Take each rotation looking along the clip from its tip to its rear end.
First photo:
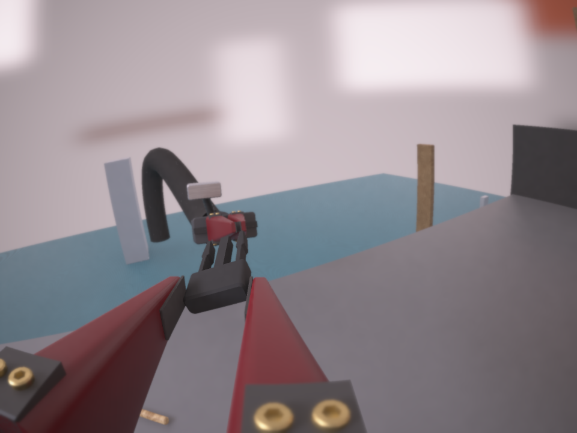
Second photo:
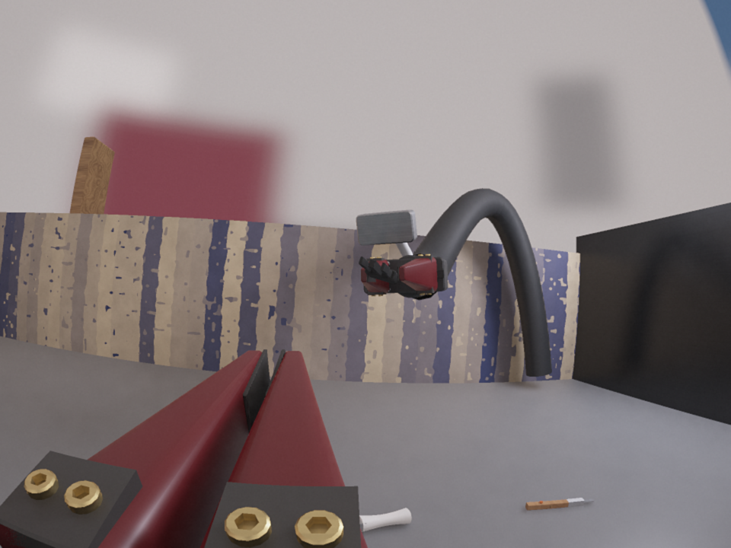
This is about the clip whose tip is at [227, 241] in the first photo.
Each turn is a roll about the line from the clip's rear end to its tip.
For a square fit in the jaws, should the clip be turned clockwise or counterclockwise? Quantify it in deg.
18° counterclockwise
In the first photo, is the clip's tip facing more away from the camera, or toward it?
away
